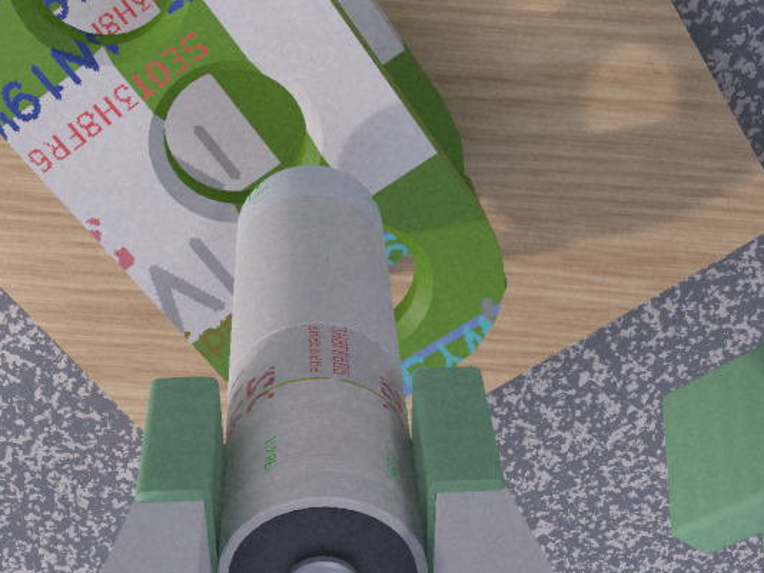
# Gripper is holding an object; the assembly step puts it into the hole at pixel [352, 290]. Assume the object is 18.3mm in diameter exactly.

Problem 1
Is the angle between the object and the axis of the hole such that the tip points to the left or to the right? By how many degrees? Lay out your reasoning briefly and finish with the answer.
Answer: Tip at (309,230)
50 mm back along its center line: (318,474)
If it were straight, that would be at (338,472)
The difference has a component of 19.5 px to the left
At about 10.44 px/mm, that's 19.5 / 10.44 = 1.9 mm
Its rear end leans asin(1.9 / 50) = 2° that way, so its tip points to the right
Final answer: right, 2 deg
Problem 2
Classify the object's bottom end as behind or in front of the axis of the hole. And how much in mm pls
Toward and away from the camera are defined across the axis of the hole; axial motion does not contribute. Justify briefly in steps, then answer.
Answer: Tip at (309,230), hole at (352,290)
Gap along the axis ≈ 10.7 mm
Pushed straight in, it lands at (305,192)
Its miss has a component of 103.3 px toward the viewer
Scale that way ≈ 6.52 px/mm
Offset = 103.3 / 6.52 = 15.8 mm
Final answer: in front, 15.8 mm
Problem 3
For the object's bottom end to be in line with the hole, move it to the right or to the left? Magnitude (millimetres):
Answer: right, 4.5 mm
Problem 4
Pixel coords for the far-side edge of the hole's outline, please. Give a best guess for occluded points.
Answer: (359,346)
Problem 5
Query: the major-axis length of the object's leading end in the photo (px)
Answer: 145 px
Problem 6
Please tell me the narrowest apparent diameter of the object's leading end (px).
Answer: 128 px
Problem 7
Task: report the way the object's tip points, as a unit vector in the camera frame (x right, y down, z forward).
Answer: [0.01, -0.59, 0.81]
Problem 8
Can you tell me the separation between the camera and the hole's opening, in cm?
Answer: 18.7 cm
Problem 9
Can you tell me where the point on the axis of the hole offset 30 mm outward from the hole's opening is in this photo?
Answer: (372,414)
